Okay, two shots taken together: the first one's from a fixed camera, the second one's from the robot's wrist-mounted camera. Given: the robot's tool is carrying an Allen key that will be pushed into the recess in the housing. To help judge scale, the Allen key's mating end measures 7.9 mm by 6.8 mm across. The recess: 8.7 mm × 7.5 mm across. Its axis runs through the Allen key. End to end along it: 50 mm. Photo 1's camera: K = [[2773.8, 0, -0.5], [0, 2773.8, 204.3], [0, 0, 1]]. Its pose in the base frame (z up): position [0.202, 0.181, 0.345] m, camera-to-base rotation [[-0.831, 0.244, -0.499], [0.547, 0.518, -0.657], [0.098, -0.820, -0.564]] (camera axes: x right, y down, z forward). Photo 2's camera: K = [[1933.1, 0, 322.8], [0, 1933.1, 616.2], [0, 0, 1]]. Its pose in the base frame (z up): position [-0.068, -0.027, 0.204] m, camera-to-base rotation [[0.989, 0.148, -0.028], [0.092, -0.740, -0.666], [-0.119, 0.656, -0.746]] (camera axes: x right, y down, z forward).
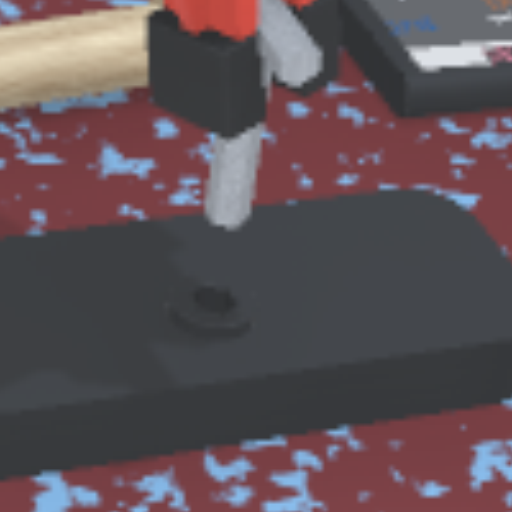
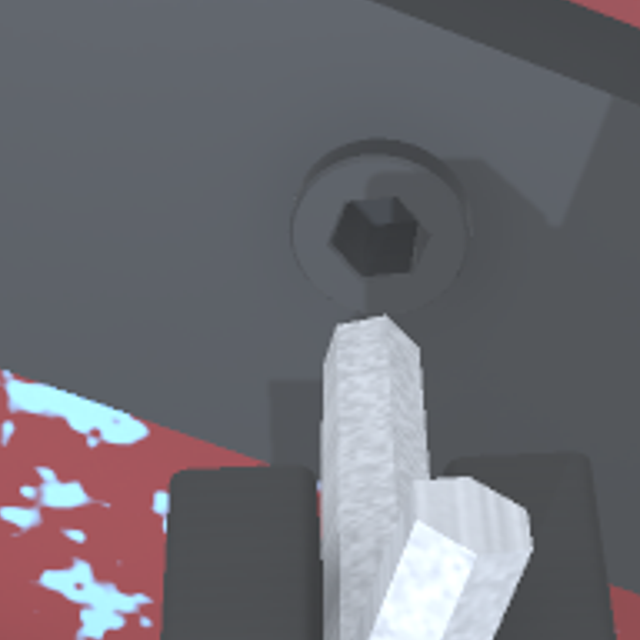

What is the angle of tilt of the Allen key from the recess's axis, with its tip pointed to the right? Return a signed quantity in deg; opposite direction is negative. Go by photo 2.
-6

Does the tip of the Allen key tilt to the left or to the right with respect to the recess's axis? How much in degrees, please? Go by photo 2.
6 degrees left

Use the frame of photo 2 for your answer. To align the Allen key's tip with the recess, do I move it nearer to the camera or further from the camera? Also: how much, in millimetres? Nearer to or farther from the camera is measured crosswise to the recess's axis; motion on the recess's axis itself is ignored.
0.8 mm further

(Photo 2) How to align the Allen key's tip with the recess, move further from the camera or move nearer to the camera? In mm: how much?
0.8 mm further

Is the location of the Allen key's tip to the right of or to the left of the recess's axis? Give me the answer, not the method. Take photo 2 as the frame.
right

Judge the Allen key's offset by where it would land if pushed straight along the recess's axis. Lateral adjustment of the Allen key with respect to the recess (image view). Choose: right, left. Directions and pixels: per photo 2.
Left

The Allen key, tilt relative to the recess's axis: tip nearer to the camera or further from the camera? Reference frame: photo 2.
further

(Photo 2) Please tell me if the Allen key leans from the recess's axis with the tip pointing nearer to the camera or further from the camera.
further
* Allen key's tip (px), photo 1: [226, 215]
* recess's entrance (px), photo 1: [213, 298]
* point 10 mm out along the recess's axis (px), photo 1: [221, 253]
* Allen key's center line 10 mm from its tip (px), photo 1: [232, 172]
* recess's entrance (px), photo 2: [378, 239]
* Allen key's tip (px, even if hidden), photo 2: [370, 354]
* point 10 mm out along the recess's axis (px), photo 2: [367, 300]
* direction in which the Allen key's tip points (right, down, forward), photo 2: [0.00, -0.60, 0.80]
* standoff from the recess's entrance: 19.0 mm
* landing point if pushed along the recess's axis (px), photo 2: [392, 234]
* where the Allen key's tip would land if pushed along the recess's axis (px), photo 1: [211, 302]
